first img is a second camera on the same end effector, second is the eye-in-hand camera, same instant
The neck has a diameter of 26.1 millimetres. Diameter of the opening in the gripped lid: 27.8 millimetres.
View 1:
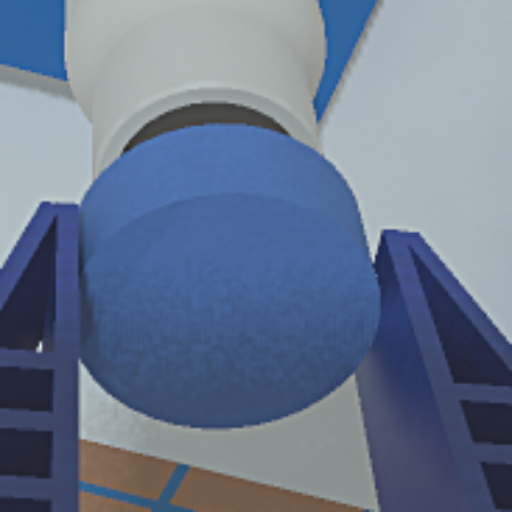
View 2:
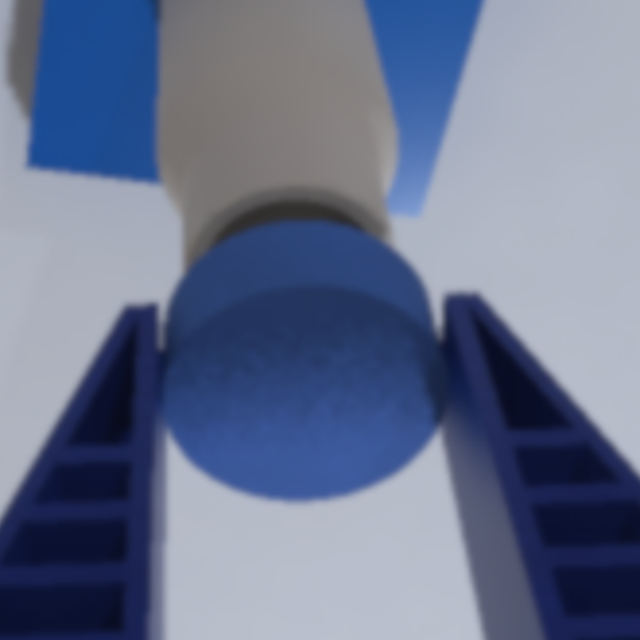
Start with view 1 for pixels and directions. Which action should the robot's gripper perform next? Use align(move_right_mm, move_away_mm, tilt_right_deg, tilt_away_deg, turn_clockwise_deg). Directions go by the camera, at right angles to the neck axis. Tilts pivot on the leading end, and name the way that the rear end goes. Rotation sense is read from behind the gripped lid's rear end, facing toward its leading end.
align(0.0, 0.0, 0, 0, 0)
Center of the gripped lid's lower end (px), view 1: (216, 242)
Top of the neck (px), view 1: (209, 181)
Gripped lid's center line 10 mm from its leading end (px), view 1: (223, 305)
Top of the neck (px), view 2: (290, 273)
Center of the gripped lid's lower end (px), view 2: (297, 329)
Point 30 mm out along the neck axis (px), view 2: (310, 447)
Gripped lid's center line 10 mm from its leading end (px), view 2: (303, 388)
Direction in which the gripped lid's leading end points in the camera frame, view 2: [-0.01, -0.55, 0.84]
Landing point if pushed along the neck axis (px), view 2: (291, 273)
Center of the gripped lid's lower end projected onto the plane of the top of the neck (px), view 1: (209, 181)
